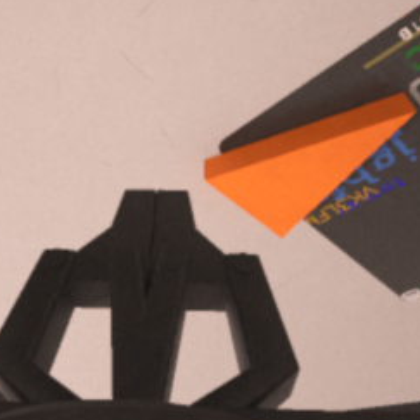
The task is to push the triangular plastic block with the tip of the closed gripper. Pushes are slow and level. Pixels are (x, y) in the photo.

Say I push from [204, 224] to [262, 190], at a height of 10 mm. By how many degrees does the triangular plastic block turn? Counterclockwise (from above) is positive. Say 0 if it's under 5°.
0
